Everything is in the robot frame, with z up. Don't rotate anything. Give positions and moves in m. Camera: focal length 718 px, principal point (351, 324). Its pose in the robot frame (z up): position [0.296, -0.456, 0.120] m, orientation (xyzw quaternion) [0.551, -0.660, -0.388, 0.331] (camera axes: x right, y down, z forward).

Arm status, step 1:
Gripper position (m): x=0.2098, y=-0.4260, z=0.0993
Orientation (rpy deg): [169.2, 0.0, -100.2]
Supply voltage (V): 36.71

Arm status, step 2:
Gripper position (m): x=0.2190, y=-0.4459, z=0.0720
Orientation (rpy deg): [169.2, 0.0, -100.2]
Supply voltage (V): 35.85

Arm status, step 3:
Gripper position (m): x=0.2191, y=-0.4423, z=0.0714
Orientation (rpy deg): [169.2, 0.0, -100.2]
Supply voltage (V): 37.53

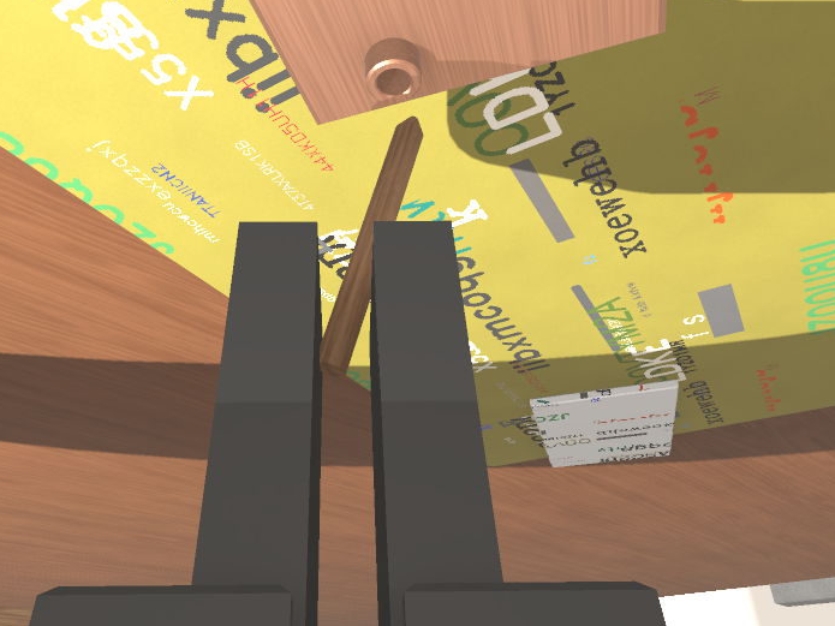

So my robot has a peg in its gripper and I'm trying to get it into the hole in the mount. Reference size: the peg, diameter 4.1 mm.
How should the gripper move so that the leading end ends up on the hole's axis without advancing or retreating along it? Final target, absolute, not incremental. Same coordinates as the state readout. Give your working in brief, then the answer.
Now at x=0.2191, y=-0.4423, z=0.0714
Move by x=-0.0022, y=0.0028, z=0.0000
x: 0.2191 - 0.0022 = 0.2169
y: -0.4423 + 0.0028 = -0.4395
z: 0.0714 + 0.0000 = 0.0714
=> x=0.2169, y=-0.4395, z=0.0714
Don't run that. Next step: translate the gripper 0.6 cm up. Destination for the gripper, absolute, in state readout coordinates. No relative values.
x=0.2191, y=-0.4423, z=0.0774
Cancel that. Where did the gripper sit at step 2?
x=0.2190, y=-0.4459, z=0.0720
